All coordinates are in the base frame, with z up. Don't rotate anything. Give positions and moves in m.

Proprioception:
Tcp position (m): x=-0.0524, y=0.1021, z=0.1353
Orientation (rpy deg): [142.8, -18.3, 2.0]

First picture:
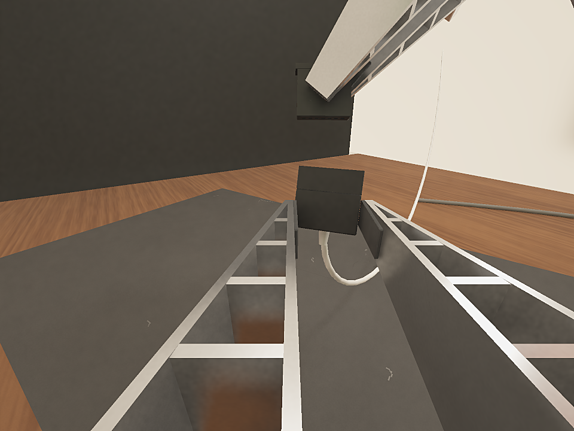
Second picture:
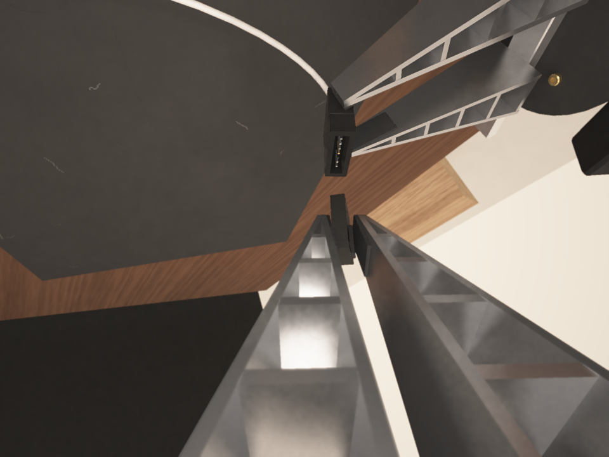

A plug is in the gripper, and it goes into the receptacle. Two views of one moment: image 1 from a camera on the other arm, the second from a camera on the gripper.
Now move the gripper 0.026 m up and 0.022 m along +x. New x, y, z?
x=-0.0304, y=0.1021, z=0.1613
